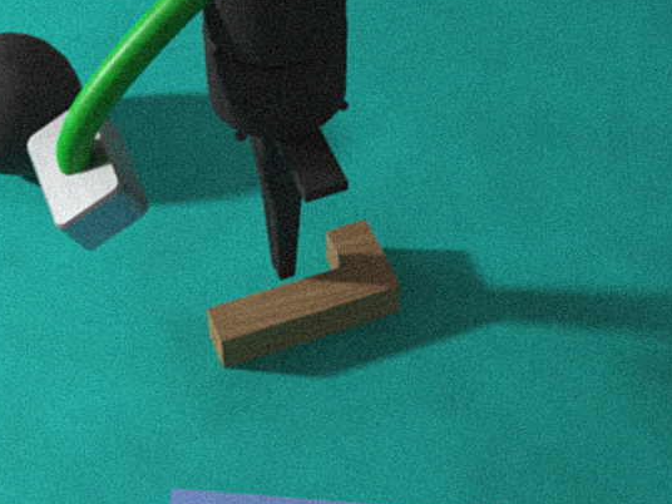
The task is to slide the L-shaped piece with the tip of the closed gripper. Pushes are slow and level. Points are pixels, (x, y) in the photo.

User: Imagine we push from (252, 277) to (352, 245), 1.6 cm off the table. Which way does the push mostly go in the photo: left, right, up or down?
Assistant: right

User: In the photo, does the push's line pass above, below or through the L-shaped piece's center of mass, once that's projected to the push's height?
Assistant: Above it

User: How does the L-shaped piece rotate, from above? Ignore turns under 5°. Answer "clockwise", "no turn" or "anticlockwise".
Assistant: clockwise
